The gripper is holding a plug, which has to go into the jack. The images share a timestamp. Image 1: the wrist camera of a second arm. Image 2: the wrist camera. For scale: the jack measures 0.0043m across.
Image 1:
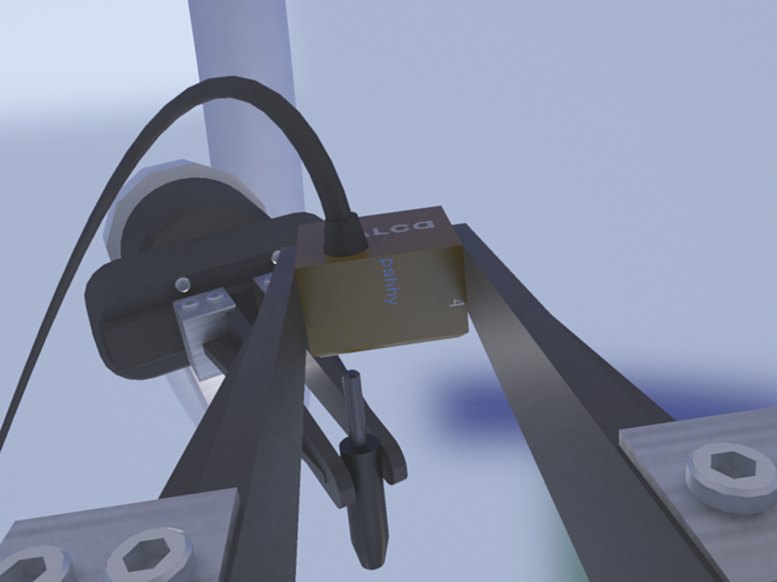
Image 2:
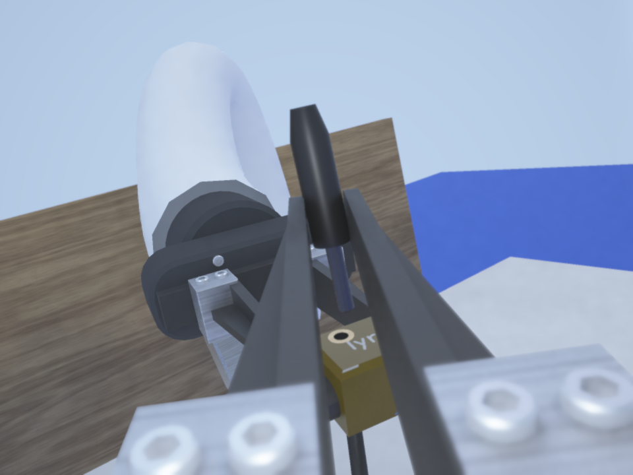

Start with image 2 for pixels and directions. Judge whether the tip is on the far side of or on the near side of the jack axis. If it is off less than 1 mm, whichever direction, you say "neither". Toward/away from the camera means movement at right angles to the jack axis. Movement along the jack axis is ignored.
near side

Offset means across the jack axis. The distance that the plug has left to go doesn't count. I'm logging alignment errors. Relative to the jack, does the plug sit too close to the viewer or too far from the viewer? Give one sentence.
It sits too close to the viewer.

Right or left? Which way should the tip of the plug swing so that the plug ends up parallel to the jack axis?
left

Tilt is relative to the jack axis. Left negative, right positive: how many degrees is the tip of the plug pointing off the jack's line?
5°

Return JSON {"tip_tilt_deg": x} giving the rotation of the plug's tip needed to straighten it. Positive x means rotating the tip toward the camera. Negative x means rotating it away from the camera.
{"tip_tilt_deg": -5}

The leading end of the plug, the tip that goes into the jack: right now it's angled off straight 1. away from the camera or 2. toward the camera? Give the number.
2

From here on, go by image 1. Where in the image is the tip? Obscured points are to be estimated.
(350, 372)

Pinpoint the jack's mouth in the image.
(359, 339)

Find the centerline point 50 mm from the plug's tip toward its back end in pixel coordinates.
(372, 558)

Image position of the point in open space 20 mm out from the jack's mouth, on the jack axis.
(372, 424)

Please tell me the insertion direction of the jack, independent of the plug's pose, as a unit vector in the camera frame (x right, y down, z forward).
[-0.11, -0.90, -0.42]

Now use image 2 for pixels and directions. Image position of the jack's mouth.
(341, 336)

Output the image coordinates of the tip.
(347, 310)

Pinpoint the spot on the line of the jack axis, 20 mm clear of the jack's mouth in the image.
(332, 271)

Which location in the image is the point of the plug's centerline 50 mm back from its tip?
(303, 109)

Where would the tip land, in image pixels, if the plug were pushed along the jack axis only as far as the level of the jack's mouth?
(353, 361)

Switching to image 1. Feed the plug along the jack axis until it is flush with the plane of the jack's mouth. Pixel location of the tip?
(341, 311)

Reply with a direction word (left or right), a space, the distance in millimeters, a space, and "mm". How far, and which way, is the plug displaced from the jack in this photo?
left 2.8 mm

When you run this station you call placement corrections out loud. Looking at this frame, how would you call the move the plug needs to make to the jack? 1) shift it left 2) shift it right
2

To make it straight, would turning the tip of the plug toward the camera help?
Yes
